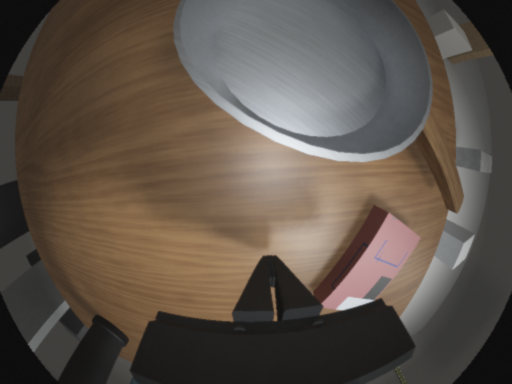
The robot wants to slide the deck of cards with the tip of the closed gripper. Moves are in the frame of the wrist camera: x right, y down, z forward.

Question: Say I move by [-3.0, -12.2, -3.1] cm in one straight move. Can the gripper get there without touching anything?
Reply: No
